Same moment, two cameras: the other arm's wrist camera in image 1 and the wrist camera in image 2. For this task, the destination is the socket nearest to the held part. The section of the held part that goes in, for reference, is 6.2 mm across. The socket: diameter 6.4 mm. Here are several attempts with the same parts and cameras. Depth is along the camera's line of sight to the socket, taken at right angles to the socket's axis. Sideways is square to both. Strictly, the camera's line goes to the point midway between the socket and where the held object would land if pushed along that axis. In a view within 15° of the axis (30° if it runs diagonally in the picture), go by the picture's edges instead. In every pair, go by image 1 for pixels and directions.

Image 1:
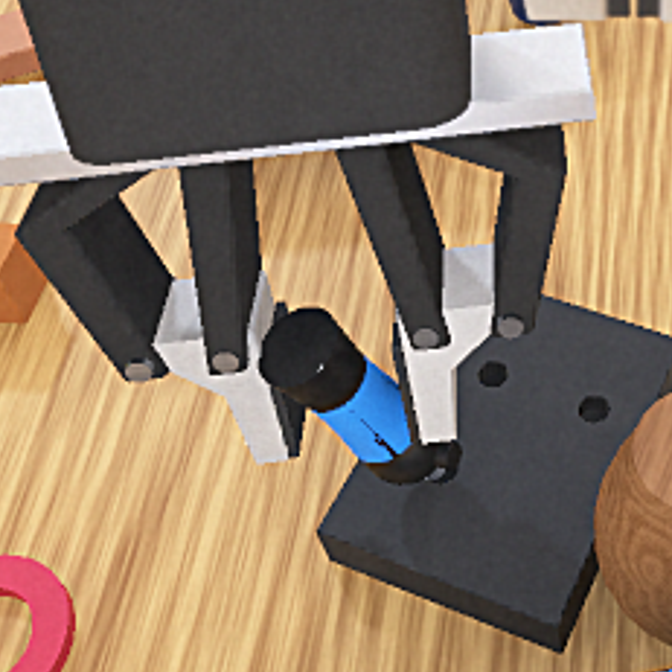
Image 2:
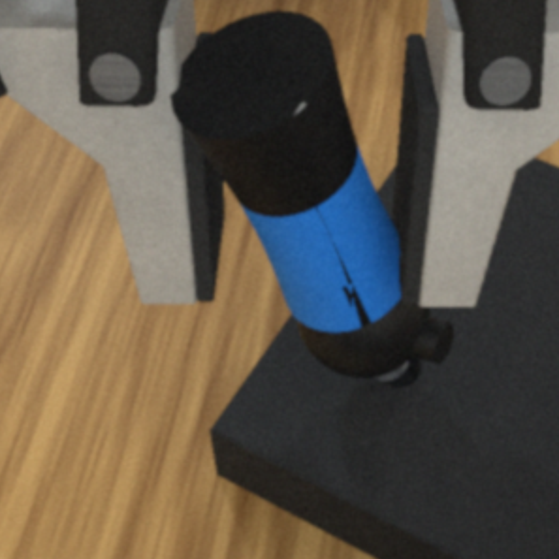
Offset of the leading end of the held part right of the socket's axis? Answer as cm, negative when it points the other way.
-0.2

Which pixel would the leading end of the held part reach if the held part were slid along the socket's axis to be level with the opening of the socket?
(434, 469)

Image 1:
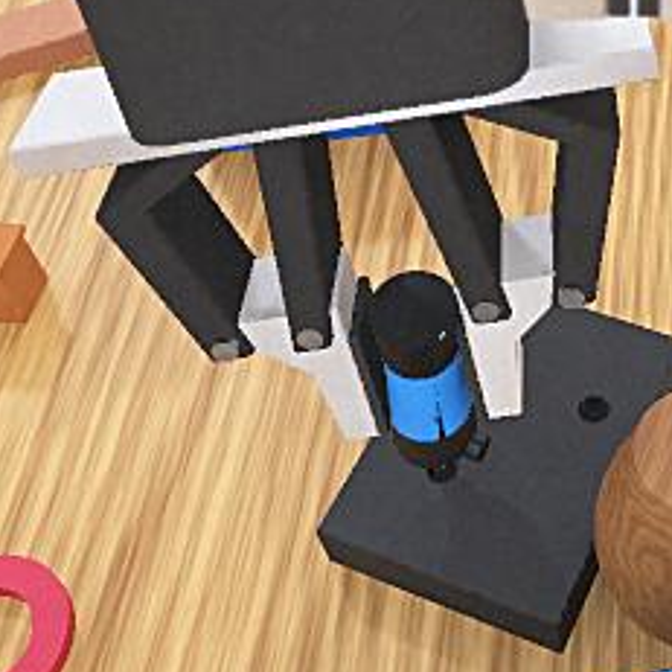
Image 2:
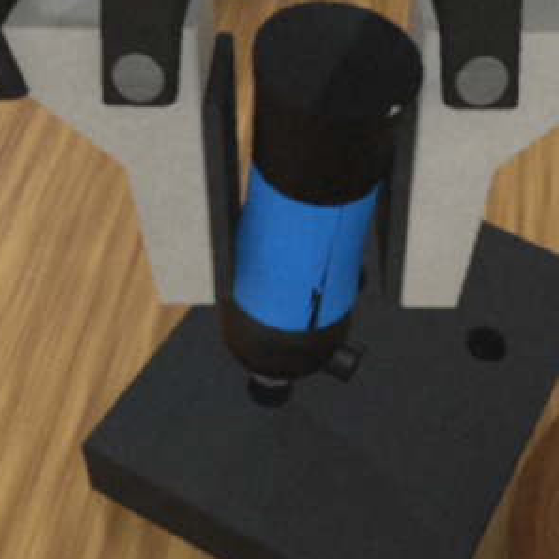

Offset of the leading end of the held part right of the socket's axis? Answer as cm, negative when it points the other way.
0.0

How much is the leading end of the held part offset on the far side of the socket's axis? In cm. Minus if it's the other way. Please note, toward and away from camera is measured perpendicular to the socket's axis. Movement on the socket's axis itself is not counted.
0.0

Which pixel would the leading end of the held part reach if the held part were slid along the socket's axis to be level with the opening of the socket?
(442, 468)

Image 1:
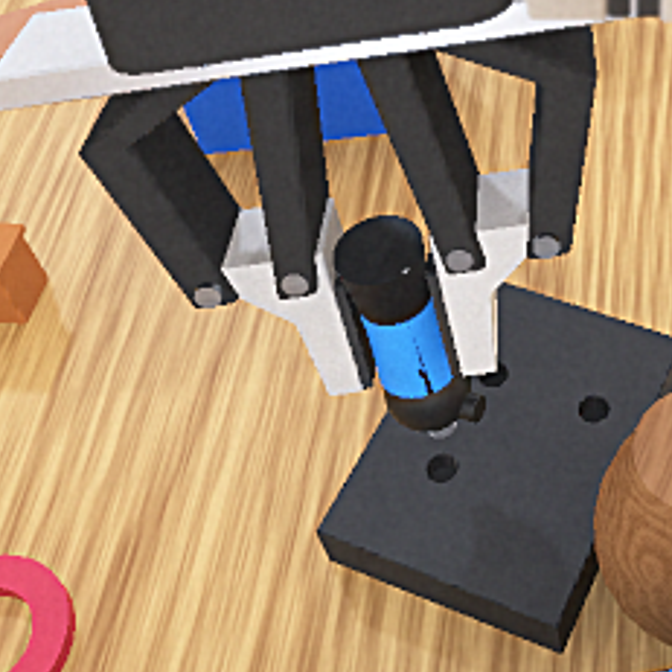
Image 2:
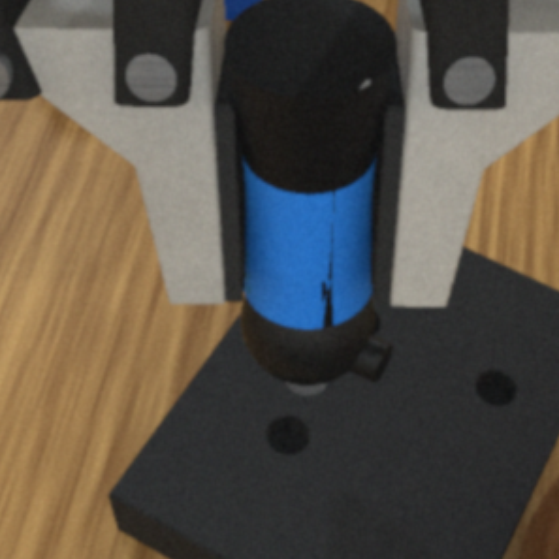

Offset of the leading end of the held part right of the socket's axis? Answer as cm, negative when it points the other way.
0.2

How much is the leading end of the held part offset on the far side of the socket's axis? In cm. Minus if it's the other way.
0.2

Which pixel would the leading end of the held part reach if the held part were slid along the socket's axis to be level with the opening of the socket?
(450, 458)

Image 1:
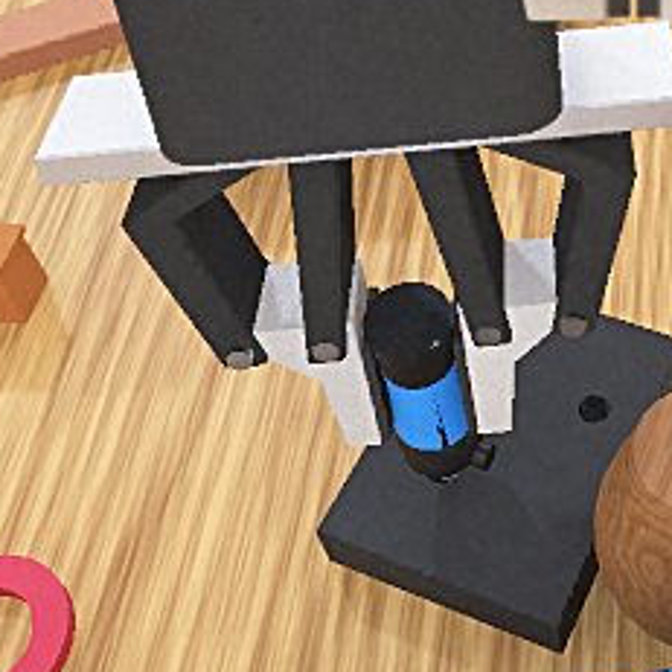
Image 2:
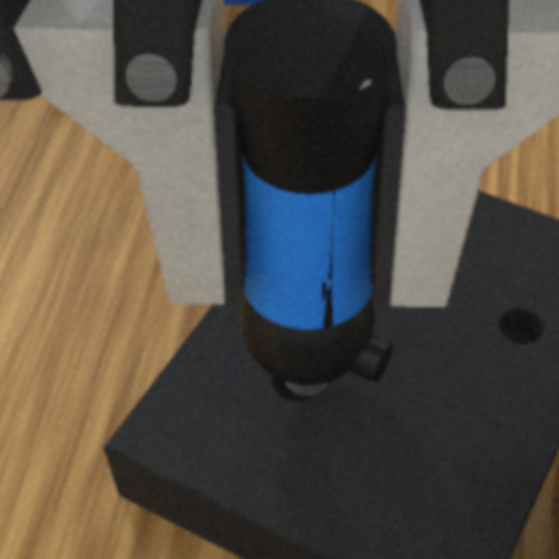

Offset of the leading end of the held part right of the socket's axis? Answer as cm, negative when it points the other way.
0.1

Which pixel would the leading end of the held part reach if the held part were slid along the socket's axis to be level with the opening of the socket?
(449, 466)

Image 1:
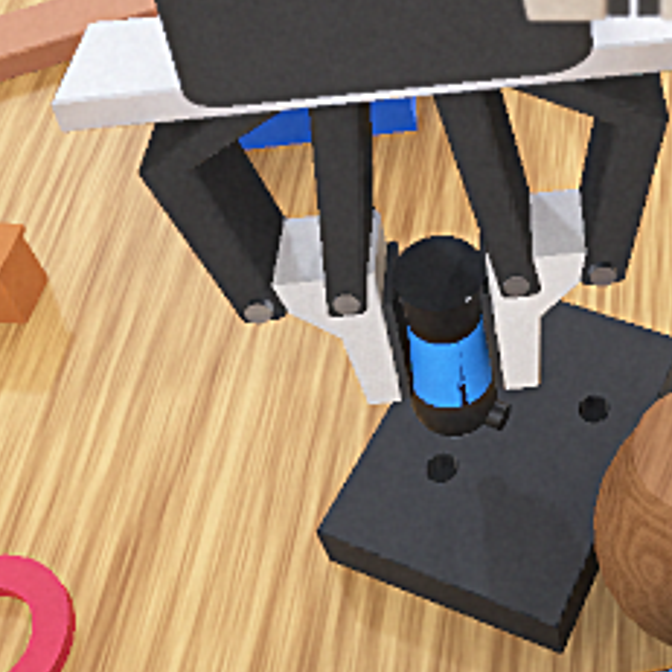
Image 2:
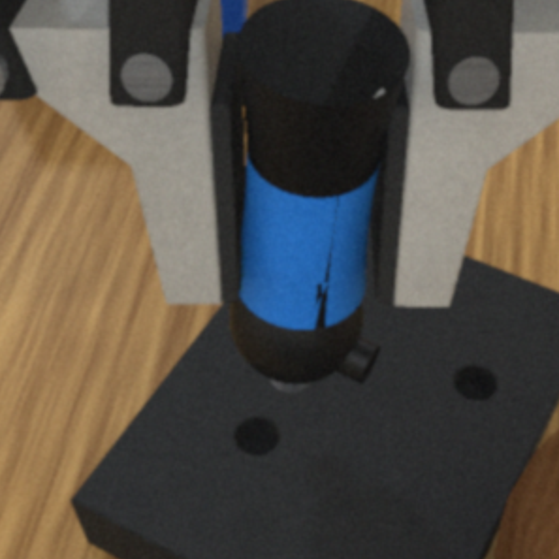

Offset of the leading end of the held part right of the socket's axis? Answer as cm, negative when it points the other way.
0.6

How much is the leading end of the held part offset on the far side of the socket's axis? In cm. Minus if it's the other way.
0.3

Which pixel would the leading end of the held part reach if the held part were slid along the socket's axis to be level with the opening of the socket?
(464, 448)

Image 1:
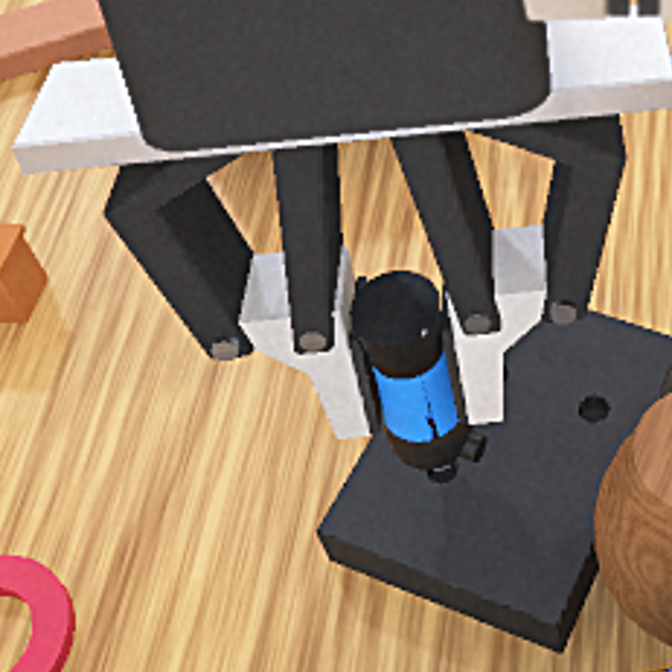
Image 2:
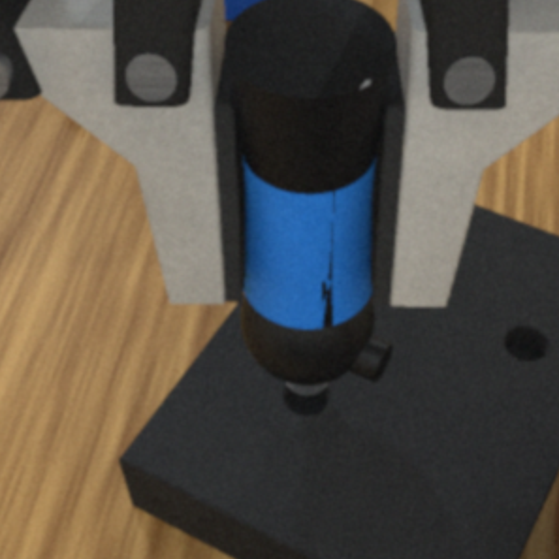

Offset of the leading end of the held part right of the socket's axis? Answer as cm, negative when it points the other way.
0.0

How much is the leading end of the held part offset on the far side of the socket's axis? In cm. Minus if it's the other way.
0.0

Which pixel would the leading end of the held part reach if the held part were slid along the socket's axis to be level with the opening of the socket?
(442, 468)
